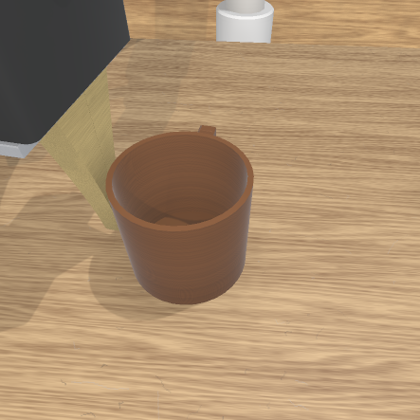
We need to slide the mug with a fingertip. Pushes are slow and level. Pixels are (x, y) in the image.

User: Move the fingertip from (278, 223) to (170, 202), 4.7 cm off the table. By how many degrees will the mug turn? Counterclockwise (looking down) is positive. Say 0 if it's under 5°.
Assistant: 0
